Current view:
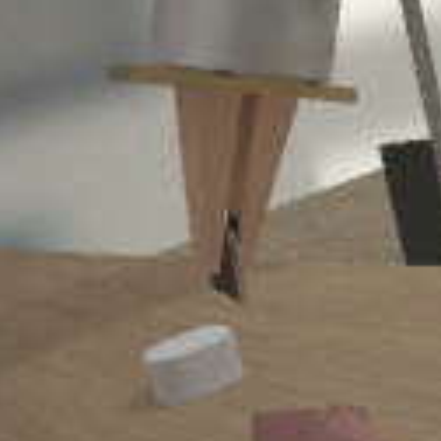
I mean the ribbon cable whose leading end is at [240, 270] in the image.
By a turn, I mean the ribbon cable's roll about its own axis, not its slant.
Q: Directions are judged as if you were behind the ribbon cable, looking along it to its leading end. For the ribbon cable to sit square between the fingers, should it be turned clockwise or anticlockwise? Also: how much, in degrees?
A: Anticlockwise, 17°
